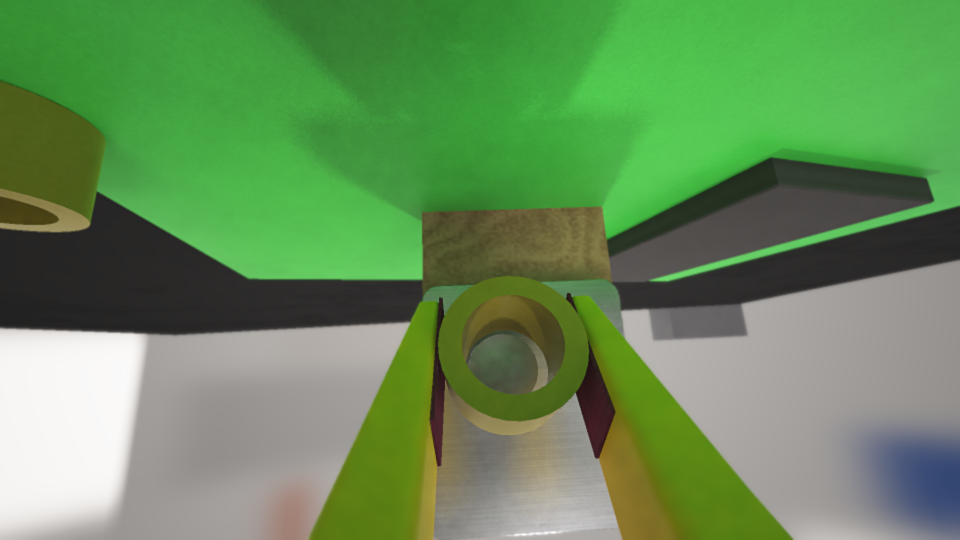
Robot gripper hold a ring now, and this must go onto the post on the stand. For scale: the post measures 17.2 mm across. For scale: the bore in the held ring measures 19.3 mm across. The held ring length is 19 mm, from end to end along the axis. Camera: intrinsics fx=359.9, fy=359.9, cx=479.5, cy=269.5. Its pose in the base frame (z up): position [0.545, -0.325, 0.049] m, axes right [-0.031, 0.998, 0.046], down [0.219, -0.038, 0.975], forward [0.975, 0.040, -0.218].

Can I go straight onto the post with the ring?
No. Swing the ring's rear end 18° toward the bottom of the picture, pivoting on its leading end. Then guide it straight on.
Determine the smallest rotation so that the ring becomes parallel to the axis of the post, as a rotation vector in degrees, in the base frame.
[0, 18, -1]
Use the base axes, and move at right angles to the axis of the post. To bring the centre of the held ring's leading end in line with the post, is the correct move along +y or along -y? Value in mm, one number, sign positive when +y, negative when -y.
0
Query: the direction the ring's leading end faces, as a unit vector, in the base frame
[0.95, 0.01, 0.32]
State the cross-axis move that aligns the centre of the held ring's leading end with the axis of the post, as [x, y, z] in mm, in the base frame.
[0.0, -0.2, 0.3]
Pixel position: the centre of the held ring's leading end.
(506, 369)
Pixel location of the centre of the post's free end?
(503, 369)
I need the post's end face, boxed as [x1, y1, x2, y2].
[468, 334, 538, 406]
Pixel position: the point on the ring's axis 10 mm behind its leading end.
(509, 356)
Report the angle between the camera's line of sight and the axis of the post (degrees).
6
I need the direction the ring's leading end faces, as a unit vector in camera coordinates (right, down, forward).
[0.00, 0.52, 0.86]
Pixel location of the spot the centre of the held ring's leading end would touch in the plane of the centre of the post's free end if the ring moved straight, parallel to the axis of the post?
(503, 368)
